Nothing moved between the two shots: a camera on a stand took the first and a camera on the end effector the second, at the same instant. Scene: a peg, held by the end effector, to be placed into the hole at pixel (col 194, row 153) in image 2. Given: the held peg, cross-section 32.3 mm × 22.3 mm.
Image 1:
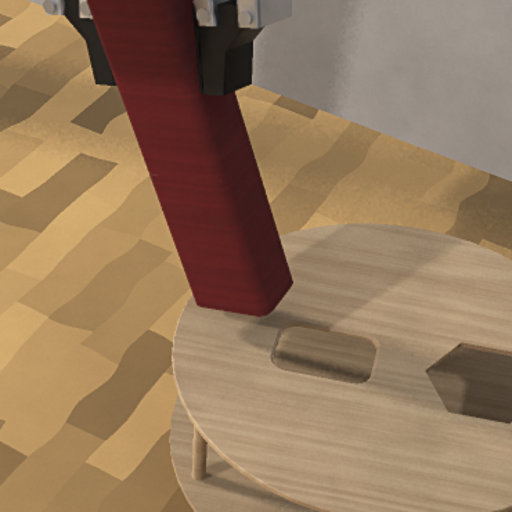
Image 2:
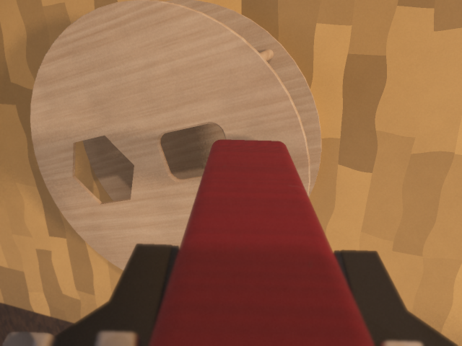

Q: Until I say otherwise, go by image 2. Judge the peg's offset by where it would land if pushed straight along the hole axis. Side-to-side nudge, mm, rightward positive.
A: -32.4 mm
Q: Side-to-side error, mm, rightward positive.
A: 32.4 mm
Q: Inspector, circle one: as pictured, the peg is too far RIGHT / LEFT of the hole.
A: Right
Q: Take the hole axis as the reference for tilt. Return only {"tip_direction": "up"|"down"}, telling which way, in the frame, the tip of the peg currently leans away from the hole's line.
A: {"tip_direction": "down"}
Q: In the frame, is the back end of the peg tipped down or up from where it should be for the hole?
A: up
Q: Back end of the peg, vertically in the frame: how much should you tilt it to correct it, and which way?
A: 6°, down
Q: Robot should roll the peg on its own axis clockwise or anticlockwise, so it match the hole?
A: anticlockwise
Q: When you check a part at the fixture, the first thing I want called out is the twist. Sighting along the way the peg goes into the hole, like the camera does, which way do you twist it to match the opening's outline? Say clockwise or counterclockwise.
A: counterclockwise
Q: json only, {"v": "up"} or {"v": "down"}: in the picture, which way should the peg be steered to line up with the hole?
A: {"v": "down"}
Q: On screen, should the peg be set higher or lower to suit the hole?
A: lower
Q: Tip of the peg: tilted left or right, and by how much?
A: Left by 17°
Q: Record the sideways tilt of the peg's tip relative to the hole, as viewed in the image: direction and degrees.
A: Left, 17°
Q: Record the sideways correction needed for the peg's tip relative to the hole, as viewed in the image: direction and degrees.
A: Right, 17°
